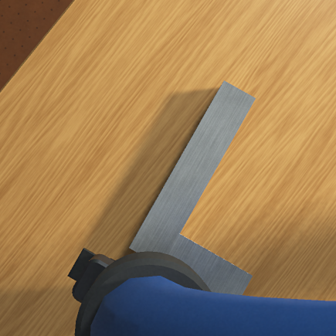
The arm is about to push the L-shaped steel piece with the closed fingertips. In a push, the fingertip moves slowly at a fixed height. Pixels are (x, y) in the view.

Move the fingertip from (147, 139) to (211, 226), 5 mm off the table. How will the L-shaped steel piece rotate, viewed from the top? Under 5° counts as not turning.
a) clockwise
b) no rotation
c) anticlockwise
b
